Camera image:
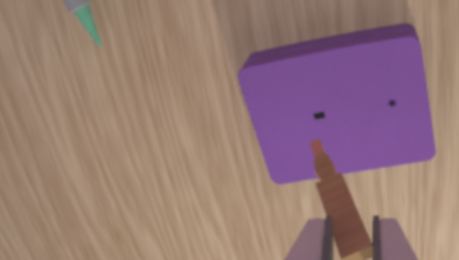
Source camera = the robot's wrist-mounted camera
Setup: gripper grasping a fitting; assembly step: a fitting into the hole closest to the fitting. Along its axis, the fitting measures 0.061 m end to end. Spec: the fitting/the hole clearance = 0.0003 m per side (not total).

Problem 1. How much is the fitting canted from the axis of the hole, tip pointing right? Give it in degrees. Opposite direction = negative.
-15
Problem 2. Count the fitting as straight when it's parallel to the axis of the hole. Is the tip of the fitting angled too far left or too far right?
Too far left
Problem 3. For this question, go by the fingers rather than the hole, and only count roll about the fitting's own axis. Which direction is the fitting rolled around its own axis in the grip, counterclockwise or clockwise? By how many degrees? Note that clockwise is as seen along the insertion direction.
Unclear from this view: probably between 9 deg clockwise and 31 deg counterclockwise. A closer look or another angle would help.
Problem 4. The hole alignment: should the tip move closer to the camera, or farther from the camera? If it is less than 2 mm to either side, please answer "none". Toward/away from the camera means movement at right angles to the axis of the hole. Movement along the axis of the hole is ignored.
farther
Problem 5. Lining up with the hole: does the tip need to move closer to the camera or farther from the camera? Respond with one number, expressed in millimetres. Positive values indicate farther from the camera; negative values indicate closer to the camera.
+3.6
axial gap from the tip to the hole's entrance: 28.2 mm
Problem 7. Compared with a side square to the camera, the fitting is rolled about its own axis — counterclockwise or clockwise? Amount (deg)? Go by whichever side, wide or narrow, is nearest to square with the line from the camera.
Hard to tell from this view: somewhere between 8 deg clockwise and 32 deg counterclockwise. A closer look or another angle would help.
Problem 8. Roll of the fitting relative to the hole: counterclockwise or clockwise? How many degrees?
Hard to tell from this view: somewhere between 20 deg clockwise and 19 deg counterclockwise. A closer look or another angle would help.
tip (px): [314, 140]
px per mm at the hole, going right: 2.5
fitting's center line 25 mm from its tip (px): [329, 179]
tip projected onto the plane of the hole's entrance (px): [320, 107]
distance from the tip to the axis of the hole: 3.6 mm
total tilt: 15 deg
